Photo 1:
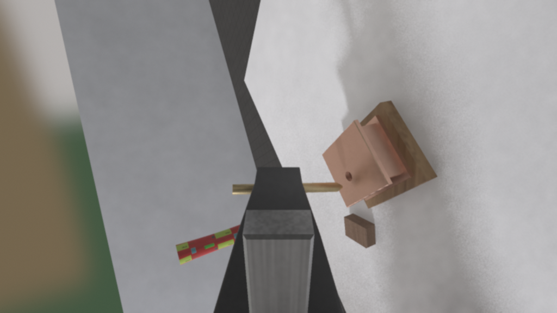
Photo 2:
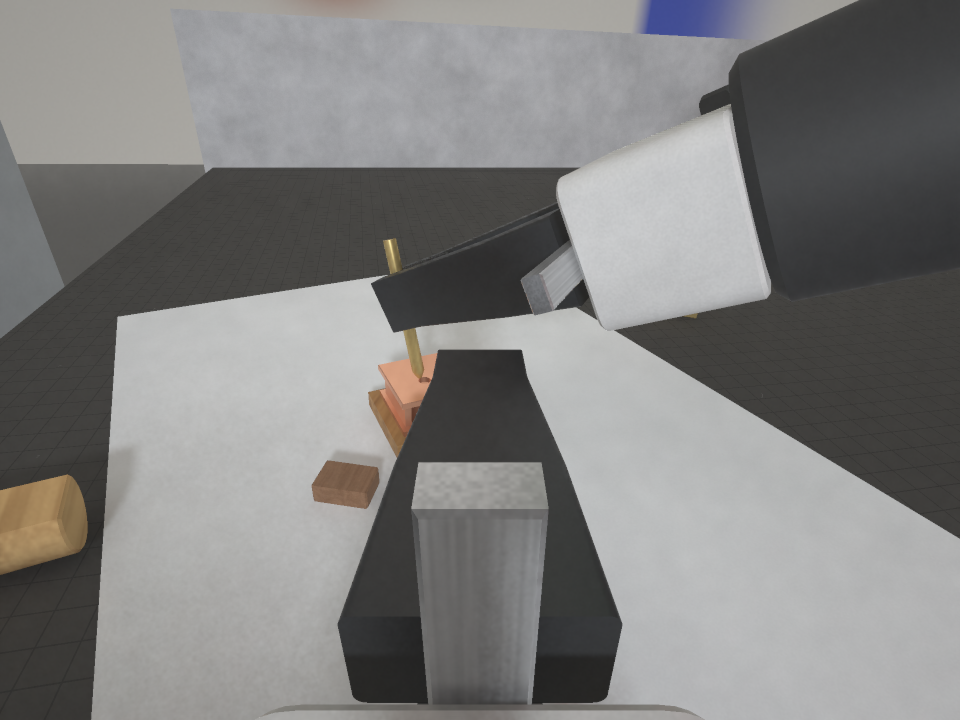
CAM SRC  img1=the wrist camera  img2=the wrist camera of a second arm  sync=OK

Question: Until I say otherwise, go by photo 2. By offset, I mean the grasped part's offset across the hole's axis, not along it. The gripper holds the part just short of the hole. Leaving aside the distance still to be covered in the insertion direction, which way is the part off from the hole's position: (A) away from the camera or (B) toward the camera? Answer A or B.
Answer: B
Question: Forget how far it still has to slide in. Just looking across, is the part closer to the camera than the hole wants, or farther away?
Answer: closer
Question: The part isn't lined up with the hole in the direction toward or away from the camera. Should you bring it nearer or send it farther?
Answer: Farther
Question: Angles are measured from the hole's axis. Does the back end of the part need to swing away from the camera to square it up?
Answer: No
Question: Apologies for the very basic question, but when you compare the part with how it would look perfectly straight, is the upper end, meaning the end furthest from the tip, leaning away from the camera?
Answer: Yes
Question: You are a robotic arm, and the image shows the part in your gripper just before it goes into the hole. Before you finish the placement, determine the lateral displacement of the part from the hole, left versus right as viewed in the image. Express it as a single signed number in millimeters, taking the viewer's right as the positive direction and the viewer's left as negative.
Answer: -2 mm
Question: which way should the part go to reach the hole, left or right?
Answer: right
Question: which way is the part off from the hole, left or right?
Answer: left
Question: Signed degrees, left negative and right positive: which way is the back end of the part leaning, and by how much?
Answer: -10°
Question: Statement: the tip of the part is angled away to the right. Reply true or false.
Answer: true
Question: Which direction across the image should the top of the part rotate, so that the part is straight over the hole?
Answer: Right
